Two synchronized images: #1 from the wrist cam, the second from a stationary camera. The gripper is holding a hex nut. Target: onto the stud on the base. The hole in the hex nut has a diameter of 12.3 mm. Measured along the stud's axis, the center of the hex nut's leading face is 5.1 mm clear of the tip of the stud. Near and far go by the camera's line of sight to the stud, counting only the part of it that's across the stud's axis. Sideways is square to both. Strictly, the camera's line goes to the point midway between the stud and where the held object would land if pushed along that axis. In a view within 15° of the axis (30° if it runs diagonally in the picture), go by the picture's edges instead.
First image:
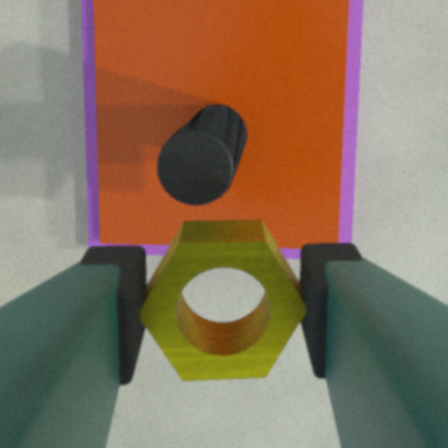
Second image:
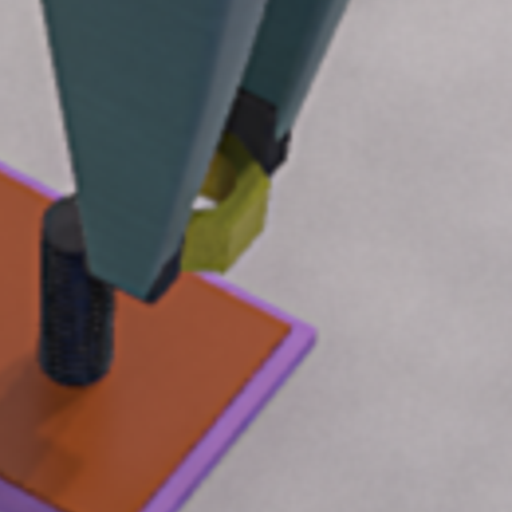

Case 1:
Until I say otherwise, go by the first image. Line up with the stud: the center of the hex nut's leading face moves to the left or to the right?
Left
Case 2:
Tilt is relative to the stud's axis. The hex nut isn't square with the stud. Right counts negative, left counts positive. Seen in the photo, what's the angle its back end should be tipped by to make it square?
5°
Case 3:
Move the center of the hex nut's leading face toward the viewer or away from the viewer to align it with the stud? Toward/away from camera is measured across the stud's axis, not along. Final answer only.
Toward
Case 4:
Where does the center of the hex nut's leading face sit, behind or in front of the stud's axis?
Behind
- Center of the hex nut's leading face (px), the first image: (223, 282)
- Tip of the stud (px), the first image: (194, 169)
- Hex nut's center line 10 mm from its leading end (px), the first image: (223, 311)
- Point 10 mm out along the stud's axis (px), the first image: (184, 184)
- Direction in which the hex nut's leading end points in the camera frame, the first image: [-0.09, -0.20, 0.98]
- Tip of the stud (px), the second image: (80, 221)
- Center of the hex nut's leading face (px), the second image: (188, 225)
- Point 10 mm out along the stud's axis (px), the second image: (81, 178)
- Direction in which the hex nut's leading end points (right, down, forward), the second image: [-0.02, 0.64, 0.77]
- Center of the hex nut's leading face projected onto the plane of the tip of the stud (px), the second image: (187, 247)
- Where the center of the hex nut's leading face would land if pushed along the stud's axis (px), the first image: (226, 270)
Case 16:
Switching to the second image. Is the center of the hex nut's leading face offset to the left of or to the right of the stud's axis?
Right
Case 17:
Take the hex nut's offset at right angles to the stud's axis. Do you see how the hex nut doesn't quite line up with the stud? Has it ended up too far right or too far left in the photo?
It's ended up too far right.
